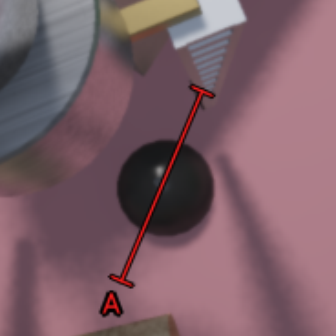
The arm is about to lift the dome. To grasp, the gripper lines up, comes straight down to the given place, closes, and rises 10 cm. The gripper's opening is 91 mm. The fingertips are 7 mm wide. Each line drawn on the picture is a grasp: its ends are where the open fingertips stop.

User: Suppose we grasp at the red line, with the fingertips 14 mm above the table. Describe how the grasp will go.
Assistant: It slips out of the fingers as they lift.
